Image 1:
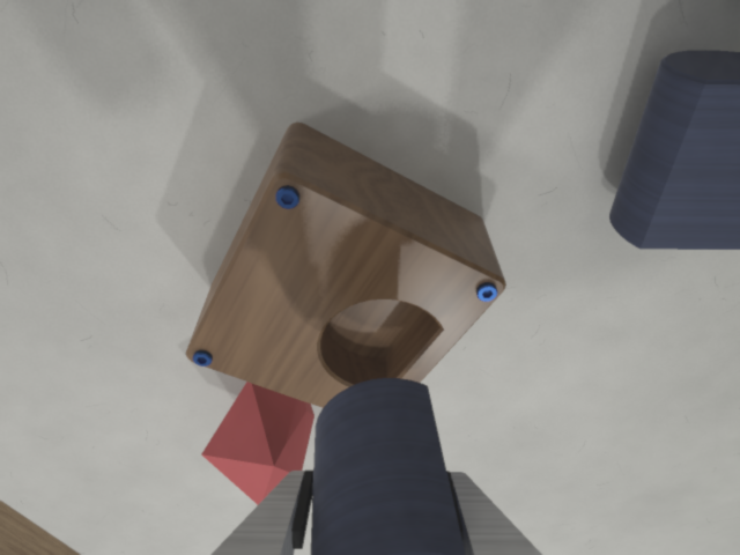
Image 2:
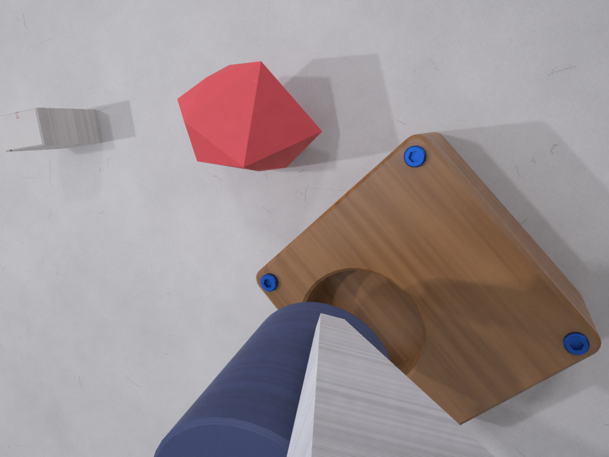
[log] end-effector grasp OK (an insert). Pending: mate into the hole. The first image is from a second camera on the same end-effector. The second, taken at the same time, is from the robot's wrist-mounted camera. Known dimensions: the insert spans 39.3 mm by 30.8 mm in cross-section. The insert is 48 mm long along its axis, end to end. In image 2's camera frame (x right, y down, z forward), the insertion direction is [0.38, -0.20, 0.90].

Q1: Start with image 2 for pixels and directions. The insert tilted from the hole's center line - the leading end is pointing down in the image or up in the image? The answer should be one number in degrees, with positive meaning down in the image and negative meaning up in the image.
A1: -4
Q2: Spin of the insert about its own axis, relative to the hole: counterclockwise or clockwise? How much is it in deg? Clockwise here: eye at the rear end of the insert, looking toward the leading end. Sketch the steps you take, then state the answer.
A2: Across its leading end, its midline runs from [258, 340] to [386, 396]
Matched to the hole, that would run from [274, 316] to [366, 420]
So it's rolled about 30° counterclockwise
=> counterclockwise, 30 degrees
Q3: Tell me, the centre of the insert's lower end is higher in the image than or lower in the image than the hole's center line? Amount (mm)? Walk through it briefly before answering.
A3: Leading end at [320, 368], hole at [359, 331]
Gap along the axis ≈ 28.3 mm
Pushed straight in, it lands at [351, 327]
Its miss has a component of 2.6 px up in the image
Scale that way ≈ 2.9 px/mm
Offset = 2.6 / 2.9 = 0.9 mm
=> higher, 0.9 mm
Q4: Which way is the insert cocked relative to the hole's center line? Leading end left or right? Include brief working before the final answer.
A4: Leading end at [320, 368]
30 mm back along its center line: [280, 445]
If it were straight, that would be at [270, 433]
The difference has a component of 9.6 px right
At about 4.43 px/mm, that's 9.6 / 4.43 = 2.2 mm
Its rear end leans asin(2.2 / 30) = 4° that way, so its leading end points left
=> left
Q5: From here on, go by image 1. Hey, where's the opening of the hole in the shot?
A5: [382, 349]
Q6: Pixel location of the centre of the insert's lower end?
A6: [385, 428]
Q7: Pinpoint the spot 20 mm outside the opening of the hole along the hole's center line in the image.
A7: [384, 398]
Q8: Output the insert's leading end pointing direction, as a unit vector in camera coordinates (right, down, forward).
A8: [-0.06, -0.52, 0.85]
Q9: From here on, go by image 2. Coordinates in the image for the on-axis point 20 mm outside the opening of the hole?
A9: [339, 359]
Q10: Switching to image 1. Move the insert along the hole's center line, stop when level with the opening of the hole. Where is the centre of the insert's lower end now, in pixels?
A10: [382, 356]
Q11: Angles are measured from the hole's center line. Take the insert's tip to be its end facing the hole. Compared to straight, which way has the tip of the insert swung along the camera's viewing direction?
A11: Away from the camera
